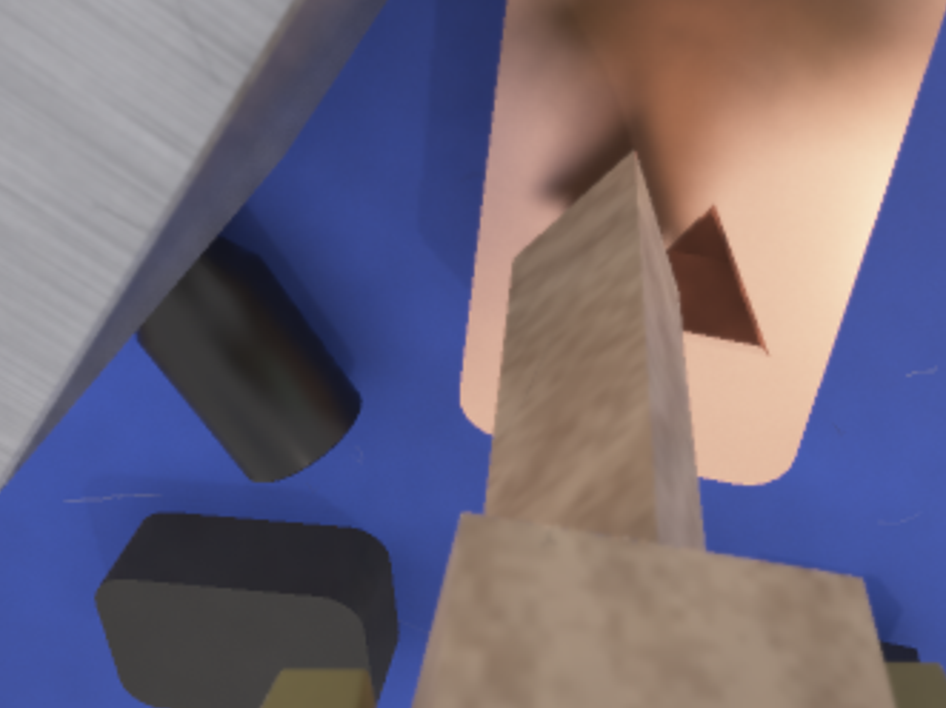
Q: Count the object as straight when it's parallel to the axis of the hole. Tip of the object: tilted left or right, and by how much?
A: Left by 7°
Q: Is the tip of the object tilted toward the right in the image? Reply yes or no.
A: no
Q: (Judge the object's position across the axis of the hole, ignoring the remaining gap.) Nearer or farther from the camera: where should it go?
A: farther
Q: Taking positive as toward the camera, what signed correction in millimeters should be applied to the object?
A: -12.5 mm
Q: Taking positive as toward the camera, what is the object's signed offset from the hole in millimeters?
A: +12.5 mm
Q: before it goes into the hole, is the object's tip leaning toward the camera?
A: yes
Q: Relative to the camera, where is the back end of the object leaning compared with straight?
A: Away from the camera
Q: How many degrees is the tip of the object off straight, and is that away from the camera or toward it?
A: 3°, toward the camera
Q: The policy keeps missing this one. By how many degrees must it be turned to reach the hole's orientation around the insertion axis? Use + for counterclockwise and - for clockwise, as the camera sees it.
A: 5°
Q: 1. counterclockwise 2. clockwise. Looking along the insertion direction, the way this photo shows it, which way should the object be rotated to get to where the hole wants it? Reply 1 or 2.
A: 1
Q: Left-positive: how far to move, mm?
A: -12.2 mm
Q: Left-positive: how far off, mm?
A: 12.2 mm
